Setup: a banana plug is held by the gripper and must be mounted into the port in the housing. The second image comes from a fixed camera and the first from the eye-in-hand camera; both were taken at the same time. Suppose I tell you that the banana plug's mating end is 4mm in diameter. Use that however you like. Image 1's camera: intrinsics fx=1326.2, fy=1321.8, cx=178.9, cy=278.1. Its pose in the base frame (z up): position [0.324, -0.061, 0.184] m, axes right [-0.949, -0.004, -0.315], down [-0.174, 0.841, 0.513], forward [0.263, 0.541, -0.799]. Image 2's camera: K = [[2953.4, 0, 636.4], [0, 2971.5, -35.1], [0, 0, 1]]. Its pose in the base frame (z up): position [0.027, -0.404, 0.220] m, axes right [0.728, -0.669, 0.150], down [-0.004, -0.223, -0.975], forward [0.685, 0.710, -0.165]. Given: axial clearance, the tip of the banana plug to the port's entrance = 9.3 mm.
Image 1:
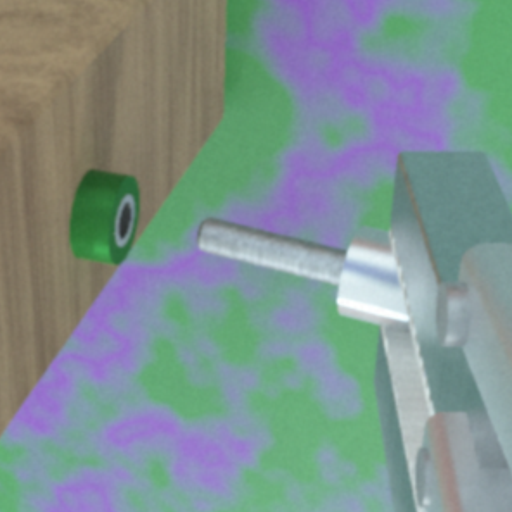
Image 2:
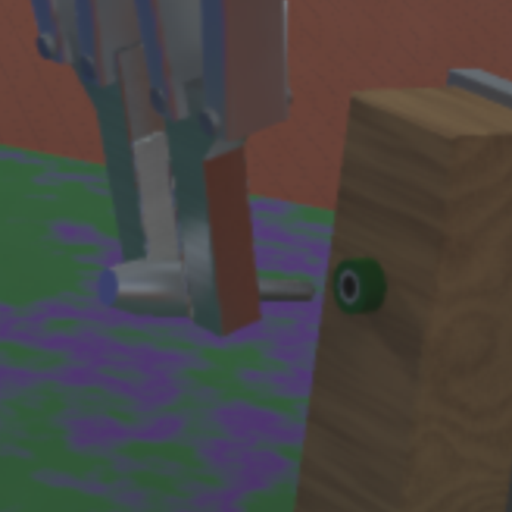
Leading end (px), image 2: [310, 291]
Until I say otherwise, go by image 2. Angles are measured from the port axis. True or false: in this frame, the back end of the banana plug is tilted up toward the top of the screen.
True
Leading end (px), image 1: [201, 232]
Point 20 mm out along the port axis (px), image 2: [263, 295]
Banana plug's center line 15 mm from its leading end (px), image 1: [326, 263]
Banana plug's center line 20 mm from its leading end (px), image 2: [222, 289]
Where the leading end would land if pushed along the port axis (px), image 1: [125, 219]
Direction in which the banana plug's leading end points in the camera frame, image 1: [-0.92, -0.24, 0.32]
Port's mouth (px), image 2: [349, 286]
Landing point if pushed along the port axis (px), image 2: [349, 287]
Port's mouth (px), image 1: [124, 220]
